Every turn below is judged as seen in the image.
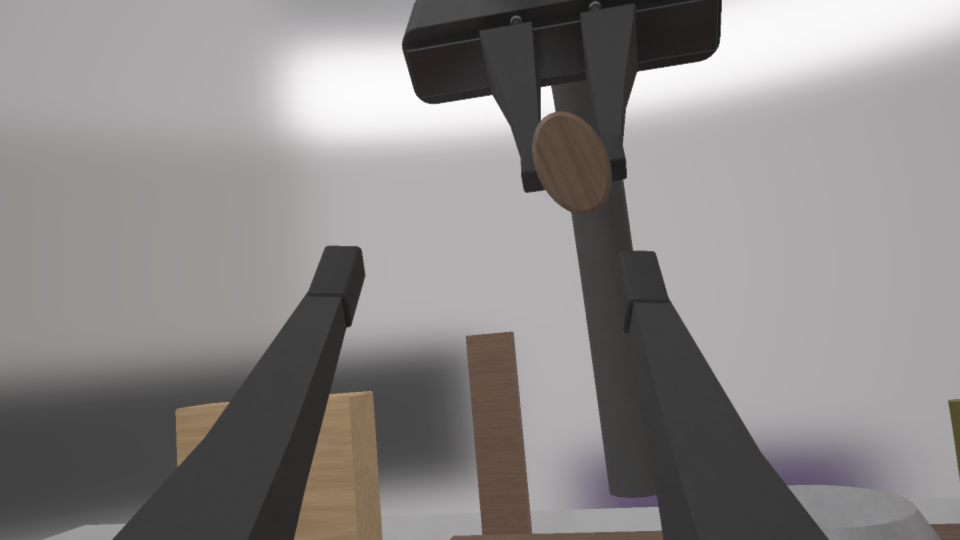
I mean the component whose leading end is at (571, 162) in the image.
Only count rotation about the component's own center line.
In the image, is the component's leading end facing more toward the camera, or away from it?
toward

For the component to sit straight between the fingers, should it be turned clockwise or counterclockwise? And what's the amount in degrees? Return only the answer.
clockwise, 17.4°
